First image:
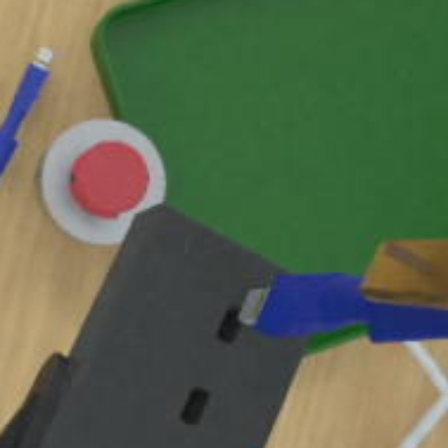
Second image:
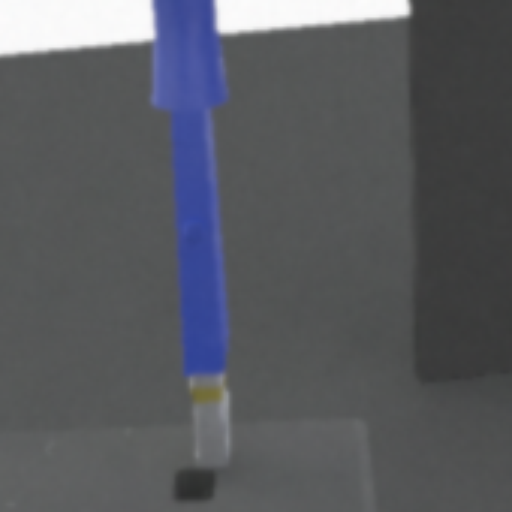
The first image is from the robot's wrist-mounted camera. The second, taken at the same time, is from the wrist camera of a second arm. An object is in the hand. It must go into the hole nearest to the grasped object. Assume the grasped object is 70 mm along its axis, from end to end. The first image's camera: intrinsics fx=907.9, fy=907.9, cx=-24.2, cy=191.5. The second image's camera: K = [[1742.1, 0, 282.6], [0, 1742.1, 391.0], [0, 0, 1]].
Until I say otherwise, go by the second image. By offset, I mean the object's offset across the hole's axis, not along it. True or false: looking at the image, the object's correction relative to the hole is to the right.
False
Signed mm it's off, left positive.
-1.7 mm
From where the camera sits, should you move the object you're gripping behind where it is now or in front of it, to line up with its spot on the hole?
In front
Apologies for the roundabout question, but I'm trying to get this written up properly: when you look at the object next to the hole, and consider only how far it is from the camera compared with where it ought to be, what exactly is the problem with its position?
It's too far from the camera
